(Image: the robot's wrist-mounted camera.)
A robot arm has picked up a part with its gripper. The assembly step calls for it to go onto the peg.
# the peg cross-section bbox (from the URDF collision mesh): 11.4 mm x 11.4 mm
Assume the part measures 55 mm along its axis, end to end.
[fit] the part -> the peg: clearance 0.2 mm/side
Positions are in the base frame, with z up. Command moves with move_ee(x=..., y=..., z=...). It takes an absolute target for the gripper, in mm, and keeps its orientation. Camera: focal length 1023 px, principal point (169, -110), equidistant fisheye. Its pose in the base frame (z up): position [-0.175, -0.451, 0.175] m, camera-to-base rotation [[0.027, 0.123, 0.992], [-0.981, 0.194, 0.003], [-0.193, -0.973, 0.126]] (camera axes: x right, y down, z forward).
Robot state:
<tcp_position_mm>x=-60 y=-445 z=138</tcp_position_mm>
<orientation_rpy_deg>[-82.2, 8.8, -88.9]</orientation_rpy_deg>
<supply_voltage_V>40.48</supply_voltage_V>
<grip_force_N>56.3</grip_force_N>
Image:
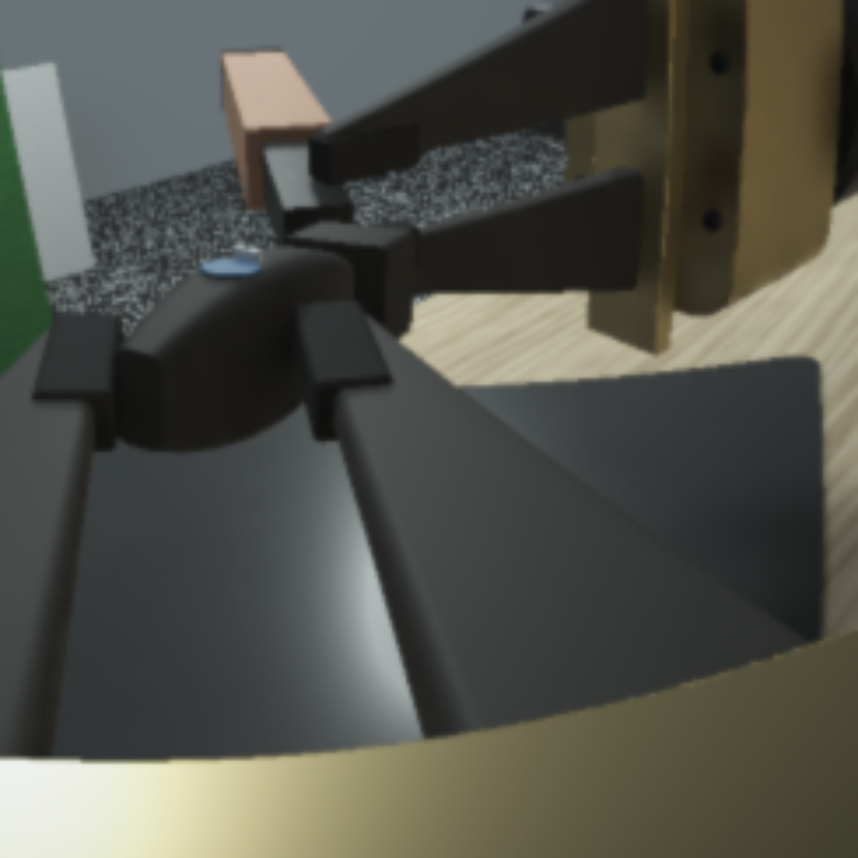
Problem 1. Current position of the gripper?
x=-60 y=-445 z=138
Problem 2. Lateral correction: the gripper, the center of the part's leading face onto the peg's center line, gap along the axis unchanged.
move_ee(x=-60, y=-441, z=139)
